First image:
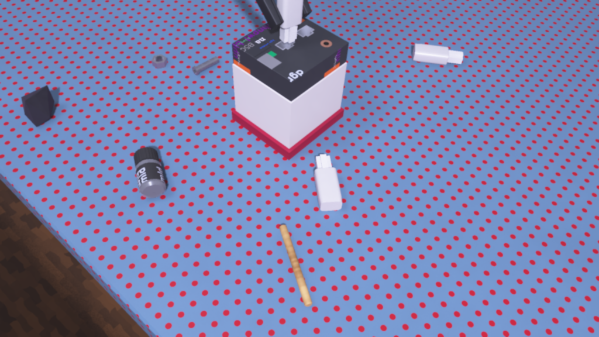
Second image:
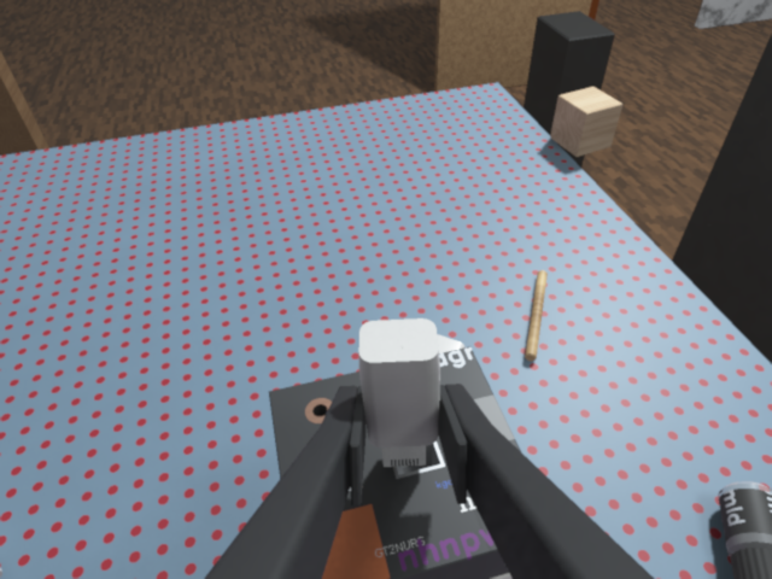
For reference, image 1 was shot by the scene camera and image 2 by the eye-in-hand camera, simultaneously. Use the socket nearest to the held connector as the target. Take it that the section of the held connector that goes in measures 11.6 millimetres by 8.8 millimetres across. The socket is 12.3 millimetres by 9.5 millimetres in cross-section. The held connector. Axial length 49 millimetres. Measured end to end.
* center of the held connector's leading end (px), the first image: (288, 38)
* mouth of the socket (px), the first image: (284, 43)
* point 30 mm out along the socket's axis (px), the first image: (285, 10)
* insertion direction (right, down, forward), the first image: [-0.05, 0.64, 0.77]
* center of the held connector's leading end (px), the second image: (404, 455)
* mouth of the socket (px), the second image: (416, 458)
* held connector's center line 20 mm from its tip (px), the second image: (402, 415)
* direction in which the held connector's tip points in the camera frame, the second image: [0.05, 0.71, 0.70]
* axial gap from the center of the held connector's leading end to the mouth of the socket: 2.9 mm
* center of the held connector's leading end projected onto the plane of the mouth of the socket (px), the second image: (404, 460)
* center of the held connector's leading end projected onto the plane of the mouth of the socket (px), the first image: (288, 41)

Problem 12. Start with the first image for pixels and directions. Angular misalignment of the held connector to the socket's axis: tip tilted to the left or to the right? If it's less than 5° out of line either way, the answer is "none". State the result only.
none

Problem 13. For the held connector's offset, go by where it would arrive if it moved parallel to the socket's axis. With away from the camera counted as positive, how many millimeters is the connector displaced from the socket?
2.5 mm

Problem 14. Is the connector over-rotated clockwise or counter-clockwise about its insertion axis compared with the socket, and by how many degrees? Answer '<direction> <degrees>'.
clockwise 14

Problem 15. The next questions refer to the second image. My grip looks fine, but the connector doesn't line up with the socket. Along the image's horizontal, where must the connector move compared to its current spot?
To the right of it.

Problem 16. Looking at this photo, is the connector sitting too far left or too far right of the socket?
It's sitting too far left.
